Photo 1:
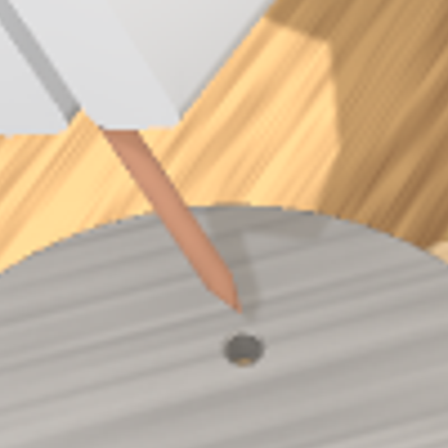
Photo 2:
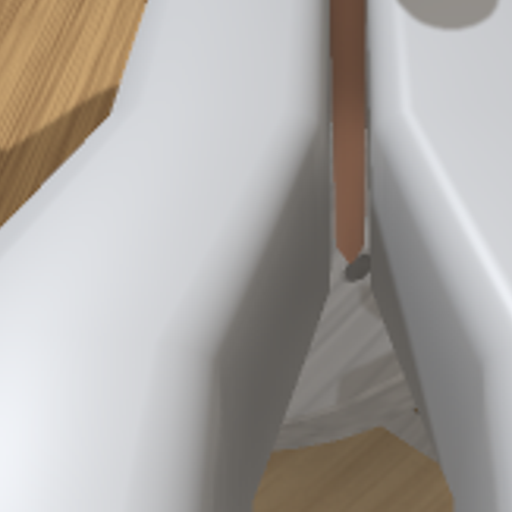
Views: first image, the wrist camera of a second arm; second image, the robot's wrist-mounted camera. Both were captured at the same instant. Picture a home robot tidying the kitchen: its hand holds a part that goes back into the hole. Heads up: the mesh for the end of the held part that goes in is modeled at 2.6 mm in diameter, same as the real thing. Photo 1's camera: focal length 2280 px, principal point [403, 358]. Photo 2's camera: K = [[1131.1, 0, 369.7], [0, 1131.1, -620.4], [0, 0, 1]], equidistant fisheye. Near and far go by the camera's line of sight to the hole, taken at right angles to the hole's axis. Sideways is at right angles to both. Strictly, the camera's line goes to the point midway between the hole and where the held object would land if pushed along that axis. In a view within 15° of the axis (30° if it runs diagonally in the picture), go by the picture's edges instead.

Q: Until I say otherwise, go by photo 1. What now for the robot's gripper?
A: Swing the part's back end 24° to the right and 23° toward the viewer, pivoting on its tip. Move the part 2.2 mm toward the viewer. Then guide it straight in.
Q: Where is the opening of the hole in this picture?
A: [243, 347]
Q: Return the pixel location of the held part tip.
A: [239, 311]
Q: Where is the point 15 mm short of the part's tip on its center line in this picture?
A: [158, 188]
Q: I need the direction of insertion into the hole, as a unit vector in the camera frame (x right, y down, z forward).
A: [-0.03, 0.48, 0.88]
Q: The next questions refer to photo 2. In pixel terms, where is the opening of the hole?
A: [356, 265]
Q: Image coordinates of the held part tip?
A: [350, 262]
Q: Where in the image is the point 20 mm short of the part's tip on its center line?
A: [349, 143]
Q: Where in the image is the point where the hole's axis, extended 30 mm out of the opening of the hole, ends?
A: [160, 78]
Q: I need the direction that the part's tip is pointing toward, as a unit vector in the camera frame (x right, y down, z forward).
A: [-0.01, 0.97, 0.26]
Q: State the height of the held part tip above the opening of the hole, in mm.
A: 2.8
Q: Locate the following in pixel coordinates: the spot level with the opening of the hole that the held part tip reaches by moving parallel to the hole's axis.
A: [366, 276]
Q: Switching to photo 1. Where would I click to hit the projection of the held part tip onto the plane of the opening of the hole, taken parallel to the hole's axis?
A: [240, 326]
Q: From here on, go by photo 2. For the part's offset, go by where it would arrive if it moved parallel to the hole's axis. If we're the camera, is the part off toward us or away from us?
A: toward us
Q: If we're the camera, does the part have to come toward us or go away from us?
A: away from us
